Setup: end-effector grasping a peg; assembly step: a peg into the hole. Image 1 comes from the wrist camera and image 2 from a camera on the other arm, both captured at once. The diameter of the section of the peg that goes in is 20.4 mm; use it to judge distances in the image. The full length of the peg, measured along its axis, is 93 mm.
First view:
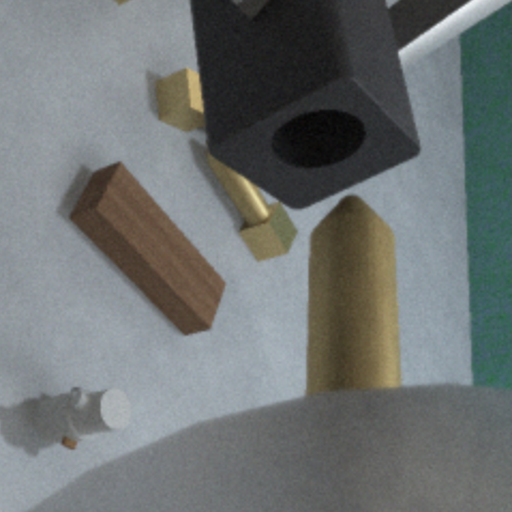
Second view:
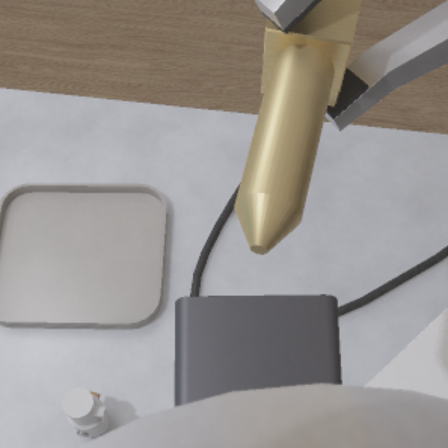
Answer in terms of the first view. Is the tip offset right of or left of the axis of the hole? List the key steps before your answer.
Tip at [351, 201], hole at [318, 140]
Gap along the axis ≈ 19.1 mm
Pushed straight in, it lands at [338, 137]
Its miss has a component of 20.6 px right
Scale that way ≈ 3.92 px/mm
Offset = 20.6 / 3.92 = 5.3 mm
Answer: right
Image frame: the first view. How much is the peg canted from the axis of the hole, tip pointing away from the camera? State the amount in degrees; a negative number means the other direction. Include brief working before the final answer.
If it were straight, the peg would be seen about 60° from end-on
It's seen about 49° from end-on
Its rear end leans 60 - 49 = 11° toward the camera, so its tip points away from the camera
Answer: 11
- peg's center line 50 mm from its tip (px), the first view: [353, 381]
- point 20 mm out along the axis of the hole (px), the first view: [331, 208]
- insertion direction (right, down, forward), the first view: [-0.16, -0.92, 0.36]
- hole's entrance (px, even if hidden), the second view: [268, 317]
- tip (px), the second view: [259, 250]
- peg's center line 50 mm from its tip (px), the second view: [293, 109]
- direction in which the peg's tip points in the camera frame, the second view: [-0.24, 0.94, -0.25]
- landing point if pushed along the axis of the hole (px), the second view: [260, 312]
